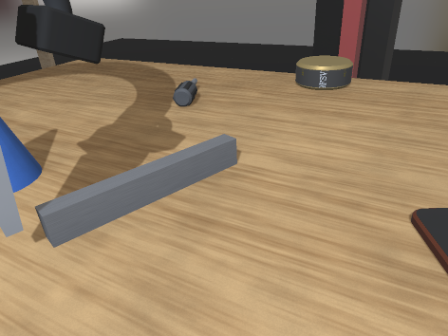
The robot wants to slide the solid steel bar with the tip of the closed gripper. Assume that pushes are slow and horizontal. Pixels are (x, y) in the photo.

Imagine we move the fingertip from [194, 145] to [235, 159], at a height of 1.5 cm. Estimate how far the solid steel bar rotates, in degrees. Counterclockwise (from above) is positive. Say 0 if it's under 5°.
-20
